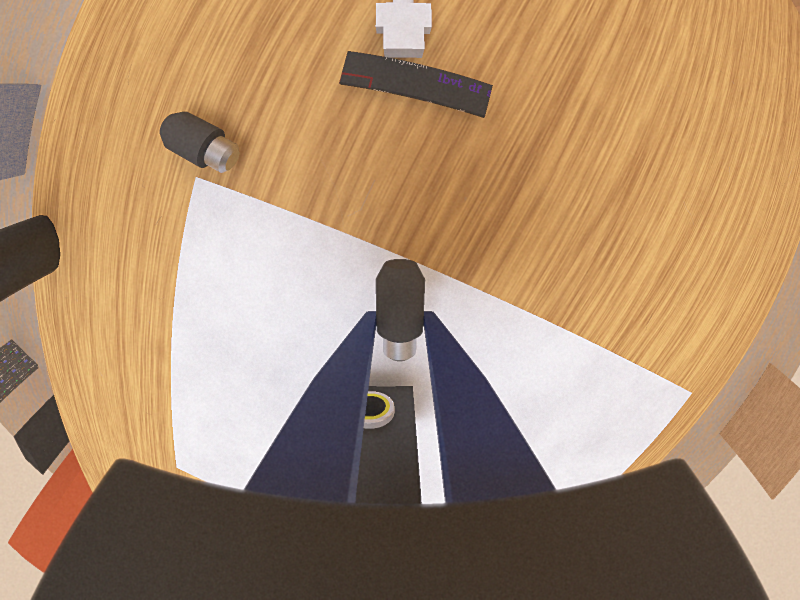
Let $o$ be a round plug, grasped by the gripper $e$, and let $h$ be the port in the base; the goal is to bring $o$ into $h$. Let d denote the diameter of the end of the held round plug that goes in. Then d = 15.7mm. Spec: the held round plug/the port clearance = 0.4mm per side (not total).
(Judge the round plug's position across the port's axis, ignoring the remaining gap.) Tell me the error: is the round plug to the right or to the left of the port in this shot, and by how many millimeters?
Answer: To the right, 15.4 millimeters
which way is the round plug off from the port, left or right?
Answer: right
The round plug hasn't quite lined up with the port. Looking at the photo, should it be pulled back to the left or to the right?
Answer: It should be pulled back to the left.
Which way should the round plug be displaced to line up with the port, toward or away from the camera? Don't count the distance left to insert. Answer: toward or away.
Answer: toward
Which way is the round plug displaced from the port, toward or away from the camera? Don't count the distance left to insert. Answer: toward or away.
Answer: away
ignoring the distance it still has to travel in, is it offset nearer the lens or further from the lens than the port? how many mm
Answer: further from the lens, 3.1 mm
